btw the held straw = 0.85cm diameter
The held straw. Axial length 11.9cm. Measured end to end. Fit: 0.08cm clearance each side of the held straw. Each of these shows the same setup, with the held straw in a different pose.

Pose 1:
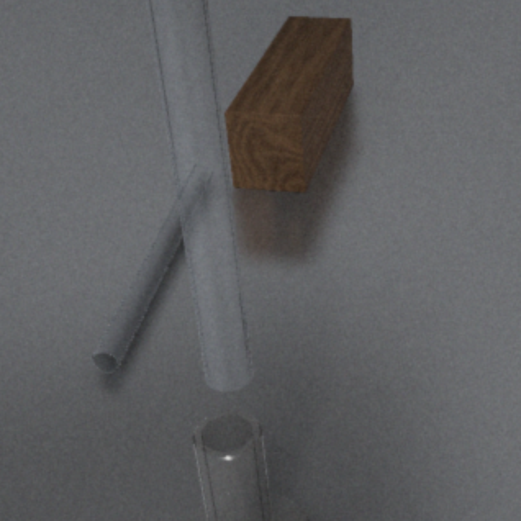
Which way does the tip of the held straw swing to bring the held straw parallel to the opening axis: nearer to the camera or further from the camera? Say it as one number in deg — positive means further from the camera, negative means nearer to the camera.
3
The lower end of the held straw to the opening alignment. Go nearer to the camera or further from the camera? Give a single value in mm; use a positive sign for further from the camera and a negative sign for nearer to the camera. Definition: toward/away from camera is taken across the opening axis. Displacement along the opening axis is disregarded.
6.1
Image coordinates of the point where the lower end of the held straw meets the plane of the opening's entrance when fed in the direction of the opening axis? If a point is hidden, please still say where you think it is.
(240, 453)

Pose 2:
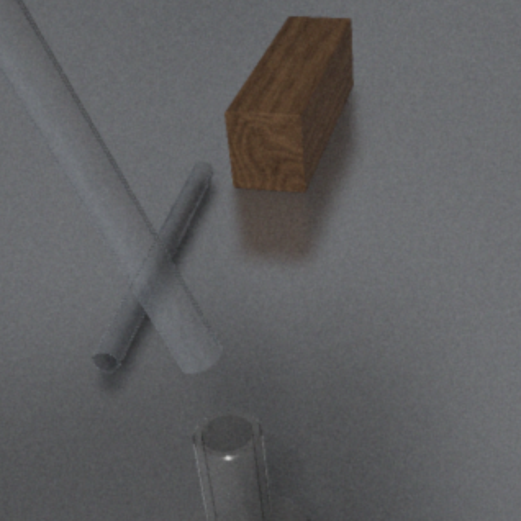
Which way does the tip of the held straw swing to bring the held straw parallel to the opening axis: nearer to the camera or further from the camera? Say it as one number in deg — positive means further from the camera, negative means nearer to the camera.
7
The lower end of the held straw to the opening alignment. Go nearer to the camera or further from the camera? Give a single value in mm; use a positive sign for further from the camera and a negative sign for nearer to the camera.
-1.3
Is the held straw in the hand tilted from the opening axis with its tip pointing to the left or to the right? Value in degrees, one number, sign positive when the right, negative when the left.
18
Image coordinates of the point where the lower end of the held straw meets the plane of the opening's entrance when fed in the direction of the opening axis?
(213, 430)

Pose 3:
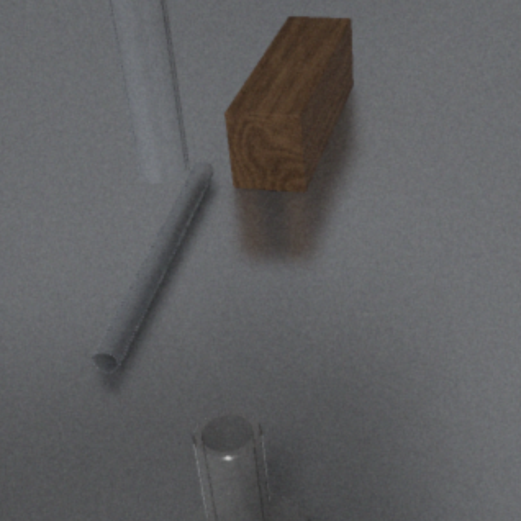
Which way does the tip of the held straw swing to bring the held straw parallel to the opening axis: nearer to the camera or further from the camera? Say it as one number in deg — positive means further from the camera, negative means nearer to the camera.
0
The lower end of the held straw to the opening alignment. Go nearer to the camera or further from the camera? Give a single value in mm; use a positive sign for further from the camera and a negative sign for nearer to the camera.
-3.1
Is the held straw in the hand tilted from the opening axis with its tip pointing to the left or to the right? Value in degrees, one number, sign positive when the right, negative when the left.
0
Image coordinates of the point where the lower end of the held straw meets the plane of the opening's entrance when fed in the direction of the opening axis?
(206, 425)

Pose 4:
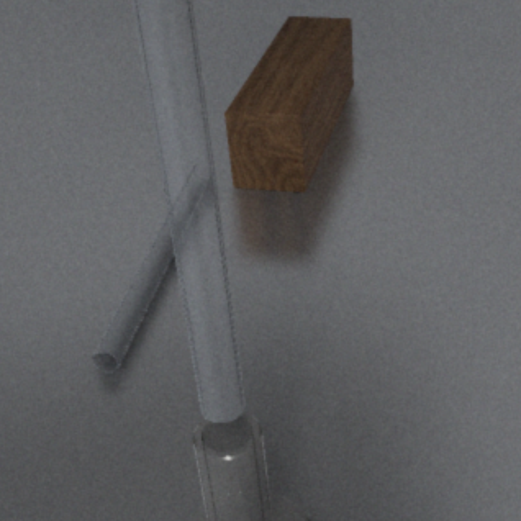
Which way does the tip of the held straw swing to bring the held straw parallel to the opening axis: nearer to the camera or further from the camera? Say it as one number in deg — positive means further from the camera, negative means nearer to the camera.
0
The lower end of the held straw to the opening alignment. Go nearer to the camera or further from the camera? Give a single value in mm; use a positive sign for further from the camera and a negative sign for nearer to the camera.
0.0
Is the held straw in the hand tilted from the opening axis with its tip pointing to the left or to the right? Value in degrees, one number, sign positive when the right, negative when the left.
0
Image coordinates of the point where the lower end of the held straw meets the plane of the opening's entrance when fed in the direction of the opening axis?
(227, 433)

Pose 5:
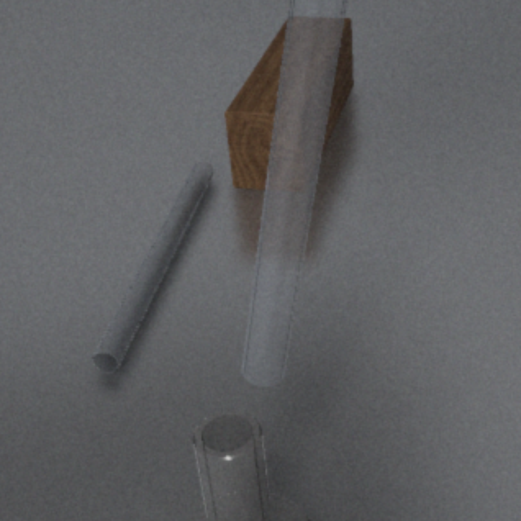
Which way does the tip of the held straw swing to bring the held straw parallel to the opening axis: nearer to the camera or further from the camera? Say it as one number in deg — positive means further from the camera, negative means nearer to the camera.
-3
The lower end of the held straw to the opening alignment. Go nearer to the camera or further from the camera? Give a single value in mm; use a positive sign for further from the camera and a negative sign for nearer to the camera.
-7.6
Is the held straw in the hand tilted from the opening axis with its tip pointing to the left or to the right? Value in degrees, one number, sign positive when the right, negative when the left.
-11
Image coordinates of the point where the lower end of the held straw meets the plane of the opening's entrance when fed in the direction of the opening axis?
(266, 400)

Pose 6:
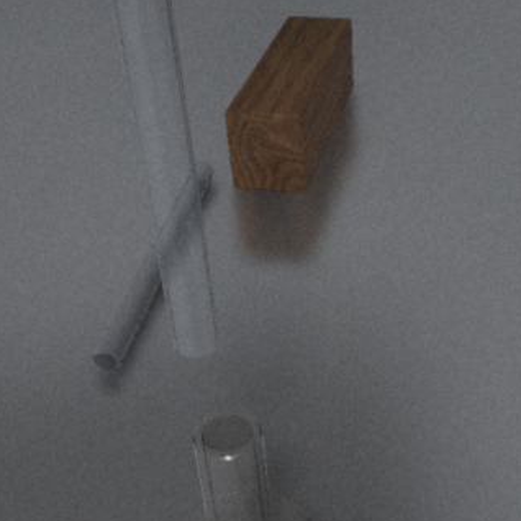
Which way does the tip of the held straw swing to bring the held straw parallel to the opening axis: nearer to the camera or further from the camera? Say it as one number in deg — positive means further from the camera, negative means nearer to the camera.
0
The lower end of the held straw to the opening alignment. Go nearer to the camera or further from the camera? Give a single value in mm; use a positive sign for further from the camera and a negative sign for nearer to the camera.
-1.3
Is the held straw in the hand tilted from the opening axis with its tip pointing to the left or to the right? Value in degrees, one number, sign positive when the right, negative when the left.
0
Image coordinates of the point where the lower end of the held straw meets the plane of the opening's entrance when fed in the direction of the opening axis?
(211, 431)

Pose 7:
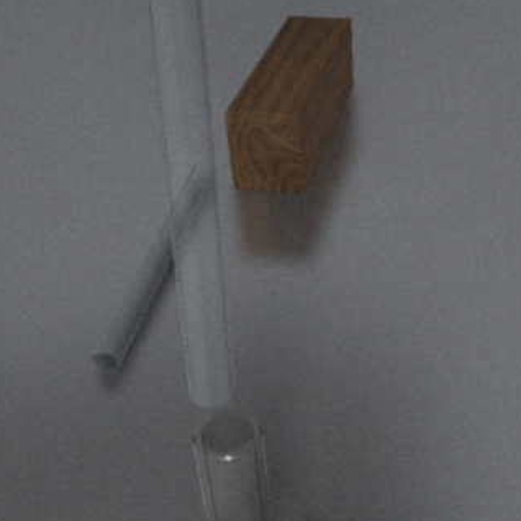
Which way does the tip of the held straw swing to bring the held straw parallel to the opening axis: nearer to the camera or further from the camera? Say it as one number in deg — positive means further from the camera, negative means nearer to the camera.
5
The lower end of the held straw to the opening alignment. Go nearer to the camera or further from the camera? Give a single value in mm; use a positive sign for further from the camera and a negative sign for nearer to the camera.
-2.1
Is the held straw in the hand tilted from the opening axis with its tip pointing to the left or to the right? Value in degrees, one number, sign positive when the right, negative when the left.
-3
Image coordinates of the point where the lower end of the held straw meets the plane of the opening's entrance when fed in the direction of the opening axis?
(217, 427)
